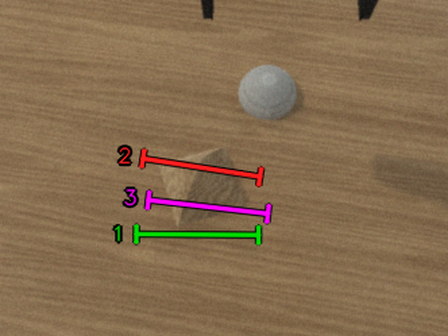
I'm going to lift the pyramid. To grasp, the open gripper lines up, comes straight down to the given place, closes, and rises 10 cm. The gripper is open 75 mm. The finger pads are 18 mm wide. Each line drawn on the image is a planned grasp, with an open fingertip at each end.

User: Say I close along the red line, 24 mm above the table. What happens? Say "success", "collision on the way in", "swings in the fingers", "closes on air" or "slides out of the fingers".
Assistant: slides out of the fingers
